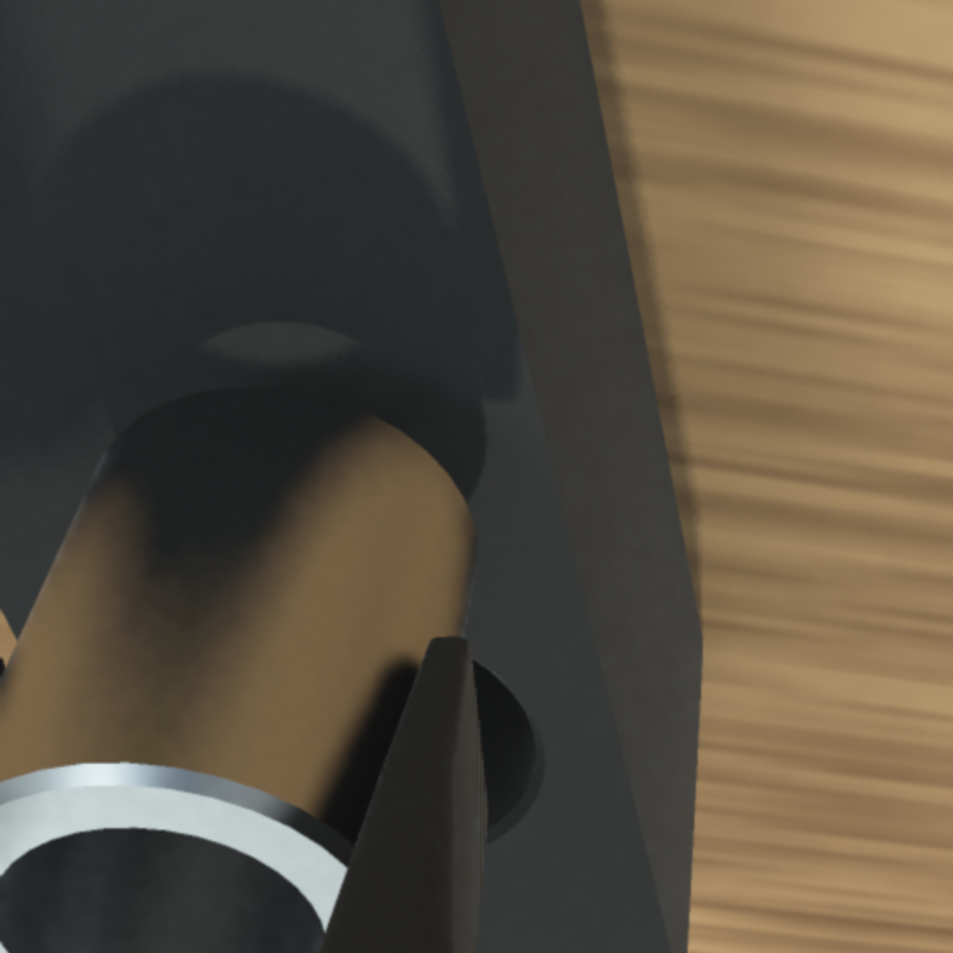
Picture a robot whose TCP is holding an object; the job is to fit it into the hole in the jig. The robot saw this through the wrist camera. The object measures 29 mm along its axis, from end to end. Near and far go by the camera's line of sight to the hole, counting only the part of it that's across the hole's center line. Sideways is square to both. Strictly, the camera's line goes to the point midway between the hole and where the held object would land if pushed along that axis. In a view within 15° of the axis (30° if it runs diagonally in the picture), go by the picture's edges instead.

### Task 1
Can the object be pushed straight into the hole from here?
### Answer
Not yet. Move the object 8.1 mm to the right and 25.1 mm further from the camera. Then slide it straight in.
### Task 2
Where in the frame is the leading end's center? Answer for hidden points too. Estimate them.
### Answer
[286, 538]
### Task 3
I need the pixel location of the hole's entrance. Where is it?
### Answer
[362, 752]
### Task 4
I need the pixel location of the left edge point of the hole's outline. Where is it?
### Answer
[187, 713]
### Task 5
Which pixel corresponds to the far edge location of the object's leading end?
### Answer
[256, 665]
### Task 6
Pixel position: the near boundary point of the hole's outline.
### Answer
[397, 635]
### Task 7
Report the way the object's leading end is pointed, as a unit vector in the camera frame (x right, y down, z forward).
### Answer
[-0.03, -0.64, 0.77]
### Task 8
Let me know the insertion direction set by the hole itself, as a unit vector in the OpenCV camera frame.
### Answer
[-0.03, -0.64, 0.77]
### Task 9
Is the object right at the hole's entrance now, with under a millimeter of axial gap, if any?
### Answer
no
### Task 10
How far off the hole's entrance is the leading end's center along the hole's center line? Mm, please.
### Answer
7.0 mm
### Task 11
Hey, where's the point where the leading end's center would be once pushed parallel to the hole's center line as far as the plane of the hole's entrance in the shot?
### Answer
[309, 464]
